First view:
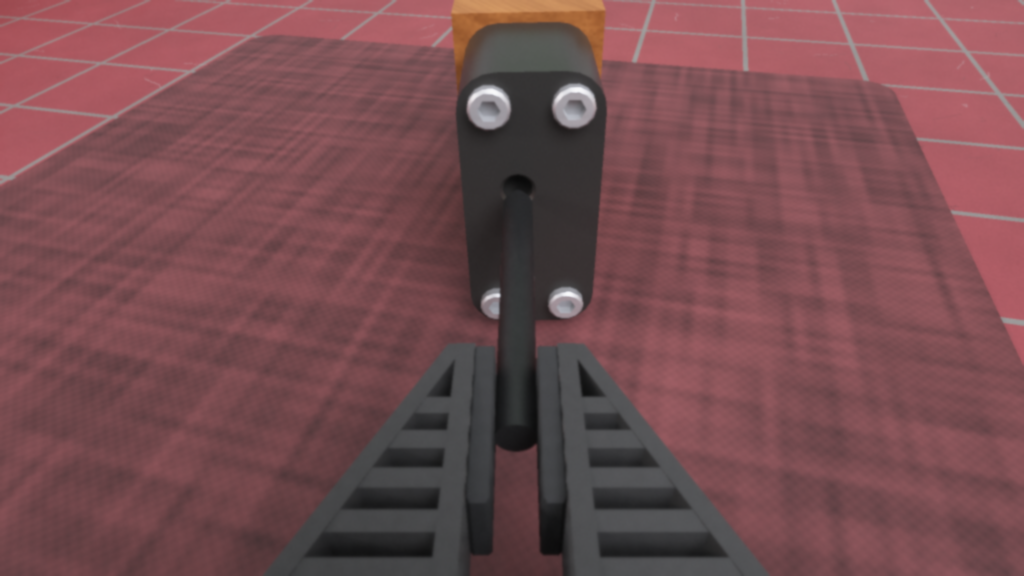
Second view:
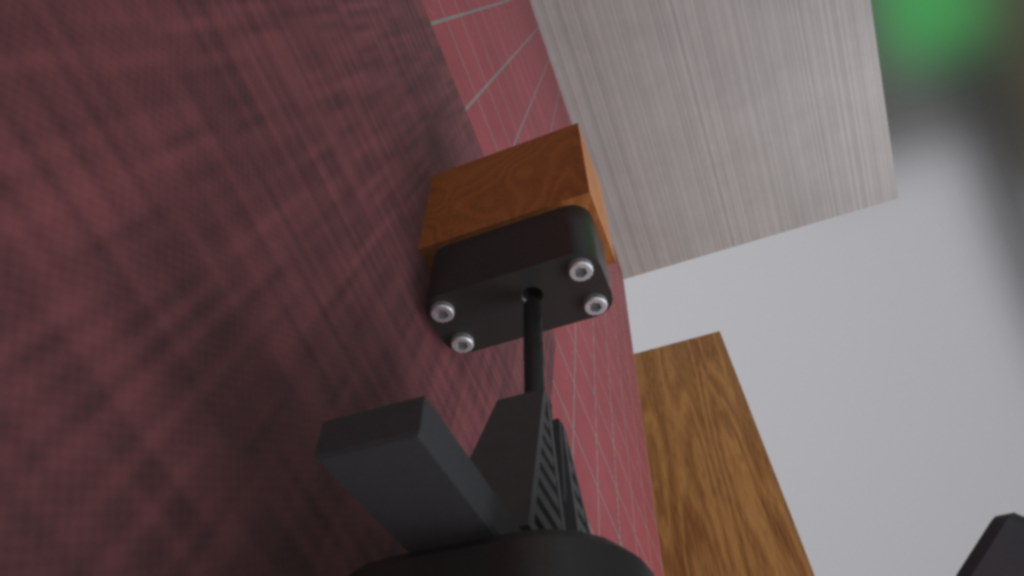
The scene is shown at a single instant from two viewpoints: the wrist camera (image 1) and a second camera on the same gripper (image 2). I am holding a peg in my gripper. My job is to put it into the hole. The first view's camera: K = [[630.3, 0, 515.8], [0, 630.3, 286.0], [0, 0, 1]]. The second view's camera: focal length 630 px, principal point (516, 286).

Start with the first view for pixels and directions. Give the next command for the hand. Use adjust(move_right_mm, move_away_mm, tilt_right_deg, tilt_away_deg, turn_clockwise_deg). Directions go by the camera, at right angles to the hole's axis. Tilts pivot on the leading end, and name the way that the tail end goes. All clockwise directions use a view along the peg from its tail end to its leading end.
adjust(0.0, 0.0, 1, 0, 0)
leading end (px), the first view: (517, 195)
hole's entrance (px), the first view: (517, 190)
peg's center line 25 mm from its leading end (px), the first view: (517, 286)
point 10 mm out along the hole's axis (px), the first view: (518, 221)
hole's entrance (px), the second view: (531, 295)
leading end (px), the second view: (532, 298)
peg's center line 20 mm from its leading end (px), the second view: (533, 349)
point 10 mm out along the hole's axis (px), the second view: (532, 319)
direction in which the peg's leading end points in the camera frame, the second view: [0.00, -0.64, 0.77]
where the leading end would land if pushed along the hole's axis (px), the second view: (531, 295)
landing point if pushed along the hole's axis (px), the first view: (517, 190)

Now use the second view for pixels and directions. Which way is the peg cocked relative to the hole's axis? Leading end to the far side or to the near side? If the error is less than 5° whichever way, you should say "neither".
neither
